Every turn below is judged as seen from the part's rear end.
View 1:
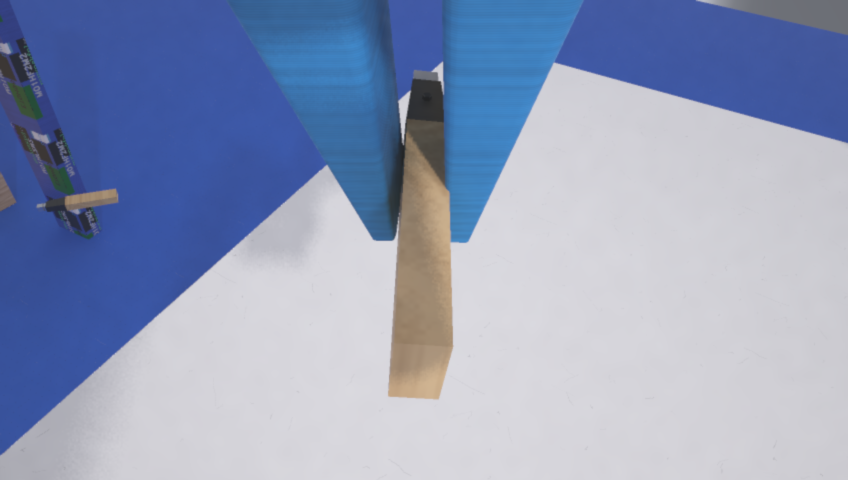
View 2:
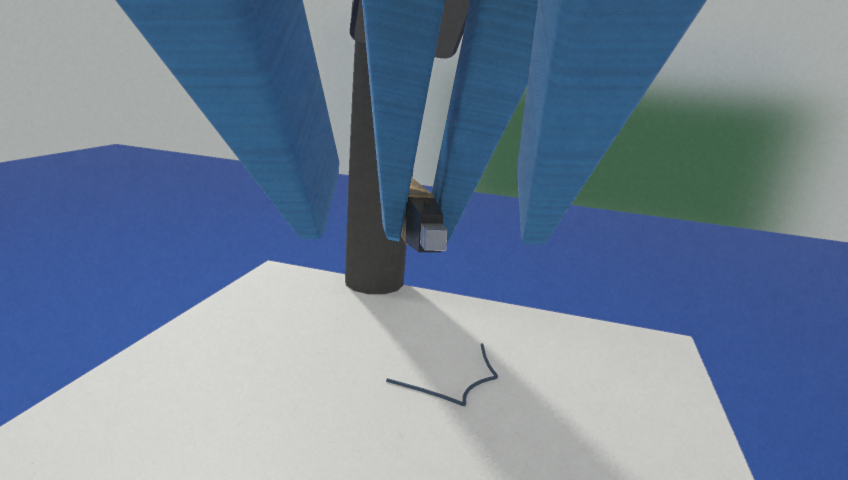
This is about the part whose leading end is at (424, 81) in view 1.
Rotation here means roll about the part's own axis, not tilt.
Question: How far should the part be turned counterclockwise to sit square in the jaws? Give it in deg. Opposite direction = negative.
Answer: 8.1
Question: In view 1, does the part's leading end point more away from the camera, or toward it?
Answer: away
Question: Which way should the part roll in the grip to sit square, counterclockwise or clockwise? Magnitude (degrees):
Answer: 8.1° counterclockwise
